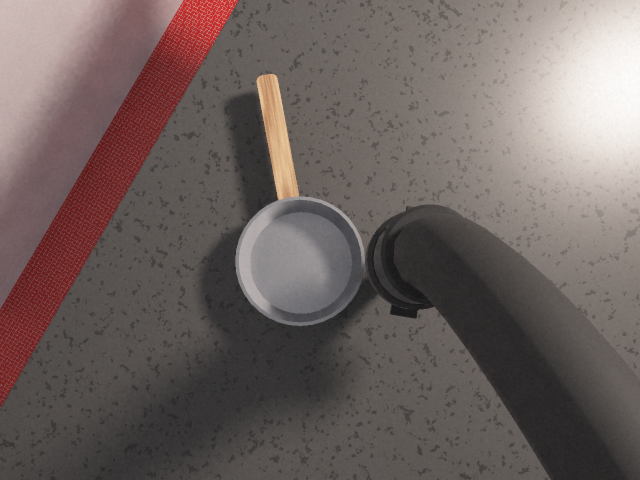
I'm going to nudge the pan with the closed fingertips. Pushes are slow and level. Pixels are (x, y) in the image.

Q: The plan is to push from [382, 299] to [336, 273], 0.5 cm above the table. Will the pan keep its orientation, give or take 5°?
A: Yes.
